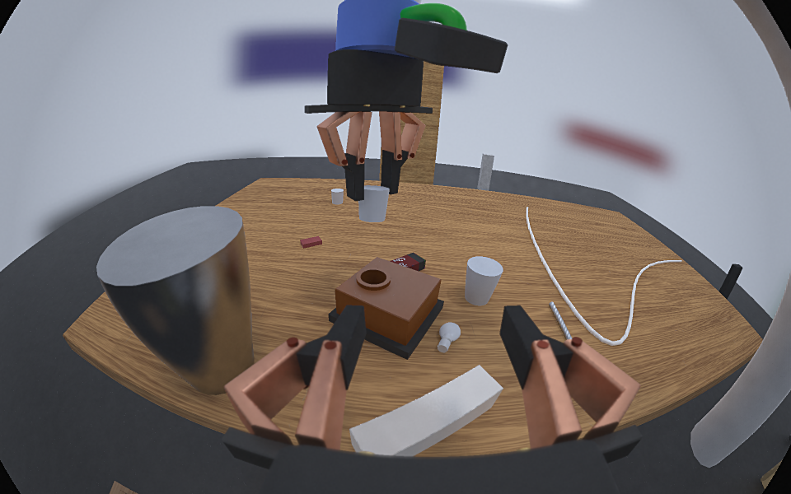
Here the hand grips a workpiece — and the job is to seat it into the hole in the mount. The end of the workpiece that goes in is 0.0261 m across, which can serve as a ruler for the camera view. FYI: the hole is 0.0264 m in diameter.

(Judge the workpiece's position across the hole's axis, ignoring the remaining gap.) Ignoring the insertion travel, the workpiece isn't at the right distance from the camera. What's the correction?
Bring it closer to the camera.
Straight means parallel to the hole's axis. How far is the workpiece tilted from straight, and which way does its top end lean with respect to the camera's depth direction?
8 degrees, top end away from the camera
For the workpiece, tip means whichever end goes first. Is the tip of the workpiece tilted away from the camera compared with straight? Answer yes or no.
no
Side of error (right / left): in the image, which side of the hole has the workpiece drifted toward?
Left
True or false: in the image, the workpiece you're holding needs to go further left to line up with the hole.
False
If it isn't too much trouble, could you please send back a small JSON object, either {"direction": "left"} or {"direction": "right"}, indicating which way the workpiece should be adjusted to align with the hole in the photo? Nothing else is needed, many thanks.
{"direction": "right"}
